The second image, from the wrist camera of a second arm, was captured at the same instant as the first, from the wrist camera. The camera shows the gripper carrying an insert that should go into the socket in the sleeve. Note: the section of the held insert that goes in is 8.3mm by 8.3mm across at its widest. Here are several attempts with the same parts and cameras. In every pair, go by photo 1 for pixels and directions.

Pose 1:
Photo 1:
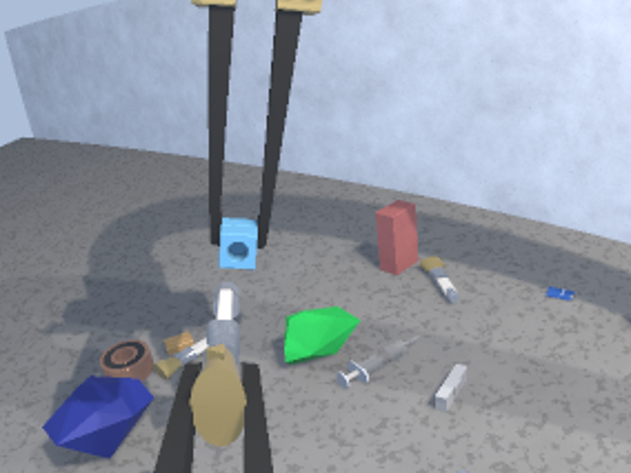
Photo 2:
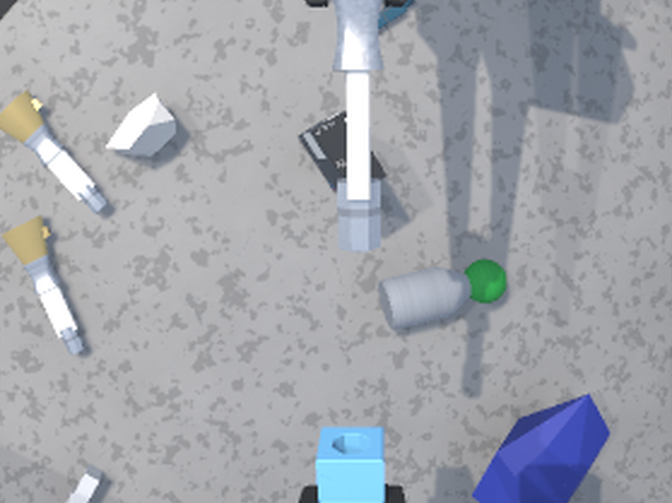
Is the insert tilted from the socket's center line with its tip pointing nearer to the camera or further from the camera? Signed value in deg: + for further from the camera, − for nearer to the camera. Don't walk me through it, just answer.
0.0
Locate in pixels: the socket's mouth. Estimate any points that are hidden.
(237, 251)
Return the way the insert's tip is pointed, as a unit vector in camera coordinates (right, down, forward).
[-0.06, -0.45, 0.89]
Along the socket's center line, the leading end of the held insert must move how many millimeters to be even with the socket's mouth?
48.4 mm

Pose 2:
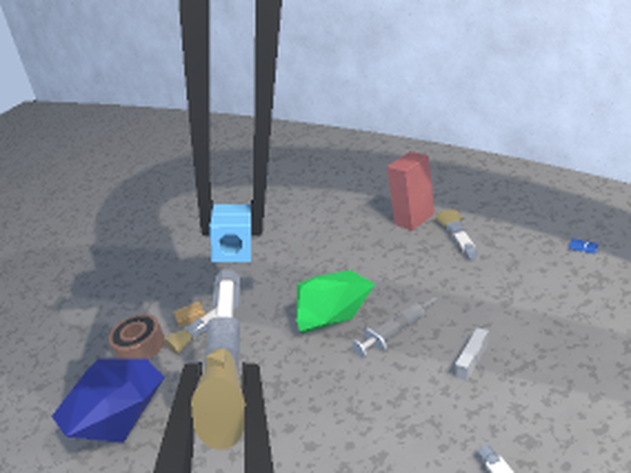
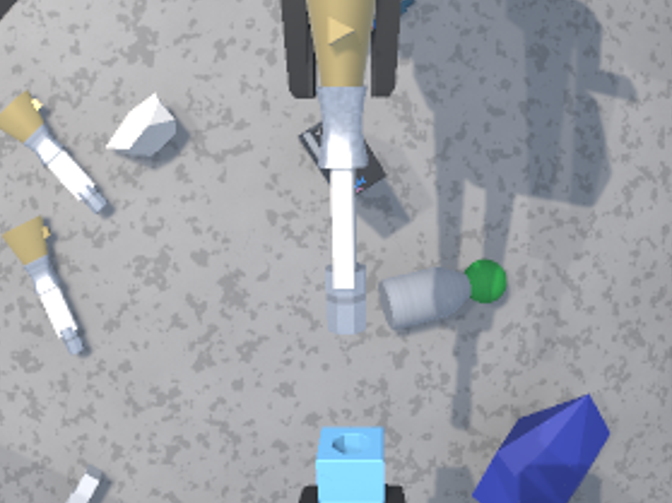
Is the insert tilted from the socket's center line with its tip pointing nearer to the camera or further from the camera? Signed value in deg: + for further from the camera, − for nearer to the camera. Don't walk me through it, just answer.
0.0
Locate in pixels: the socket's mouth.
(230, 244)
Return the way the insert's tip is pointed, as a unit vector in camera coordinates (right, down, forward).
[-0.05, -0.53, 0.85]
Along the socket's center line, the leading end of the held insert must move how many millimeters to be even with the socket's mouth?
29.4 mm
